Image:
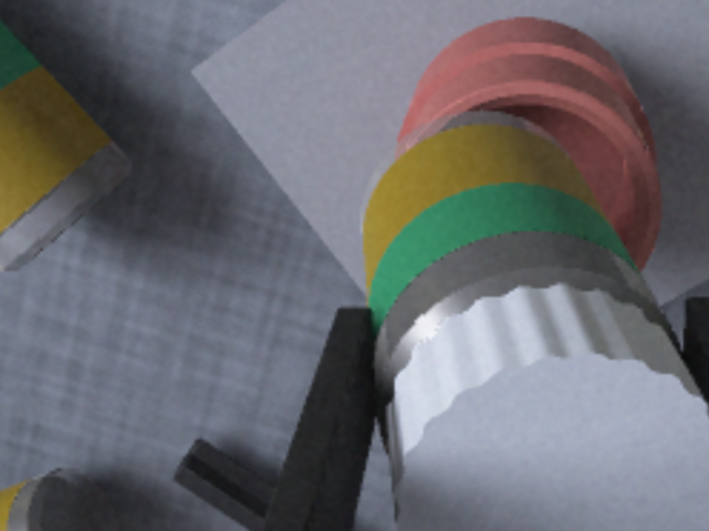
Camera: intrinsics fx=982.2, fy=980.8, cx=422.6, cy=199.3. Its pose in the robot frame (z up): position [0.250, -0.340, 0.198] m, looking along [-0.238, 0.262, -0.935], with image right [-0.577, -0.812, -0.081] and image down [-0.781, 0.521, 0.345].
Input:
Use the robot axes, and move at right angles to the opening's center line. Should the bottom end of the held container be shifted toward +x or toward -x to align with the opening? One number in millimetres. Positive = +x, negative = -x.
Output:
-7.7
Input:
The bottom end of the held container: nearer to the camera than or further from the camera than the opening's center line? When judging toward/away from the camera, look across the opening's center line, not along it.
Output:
Nearer
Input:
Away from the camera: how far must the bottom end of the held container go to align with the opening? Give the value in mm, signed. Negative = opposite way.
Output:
3.6
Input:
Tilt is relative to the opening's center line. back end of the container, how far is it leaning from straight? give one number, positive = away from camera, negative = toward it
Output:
+5.0°
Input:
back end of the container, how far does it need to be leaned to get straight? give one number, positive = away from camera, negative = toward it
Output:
-5.0°
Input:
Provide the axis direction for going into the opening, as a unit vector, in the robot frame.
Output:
[0.00, 0.00, -1.00]
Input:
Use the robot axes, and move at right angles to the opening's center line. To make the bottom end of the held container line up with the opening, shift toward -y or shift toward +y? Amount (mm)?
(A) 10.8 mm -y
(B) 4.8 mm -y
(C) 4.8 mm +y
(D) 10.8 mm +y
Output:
B
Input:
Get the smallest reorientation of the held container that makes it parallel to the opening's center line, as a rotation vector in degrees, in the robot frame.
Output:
[-5, 10, 0]
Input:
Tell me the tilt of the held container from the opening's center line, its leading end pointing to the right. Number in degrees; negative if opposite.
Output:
-9.9
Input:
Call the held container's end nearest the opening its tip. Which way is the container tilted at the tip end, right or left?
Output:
Left
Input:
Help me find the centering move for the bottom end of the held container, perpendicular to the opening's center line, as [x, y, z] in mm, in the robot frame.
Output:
[-7.7, -4.8, 0.0]
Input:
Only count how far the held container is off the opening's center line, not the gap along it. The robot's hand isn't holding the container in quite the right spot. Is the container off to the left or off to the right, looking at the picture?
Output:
It's off to the left.
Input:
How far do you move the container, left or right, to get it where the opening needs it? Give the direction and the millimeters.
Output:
8.3 mm right
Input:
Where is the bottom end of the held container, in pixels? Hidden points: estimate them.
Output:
[472, 210]
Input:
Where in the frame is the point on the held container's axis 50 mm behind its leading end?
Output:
[538, 418]
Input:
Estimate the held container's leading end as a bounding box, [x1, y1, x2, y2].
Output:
[374, 119, 568, 295]
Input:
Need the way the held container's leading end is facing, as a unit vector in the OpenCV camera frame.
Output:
[-0.09, -0.42, 0.90]
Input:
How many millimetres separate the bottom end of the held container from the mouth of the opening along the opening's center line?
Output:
9.1 mm
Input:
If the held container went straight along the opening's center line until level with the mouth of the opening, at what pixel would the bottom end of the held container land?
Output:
[474, 190]
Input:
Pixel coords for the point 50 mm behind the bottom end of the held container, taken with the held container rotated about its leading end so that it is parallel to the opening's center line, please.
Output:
[455, 383]
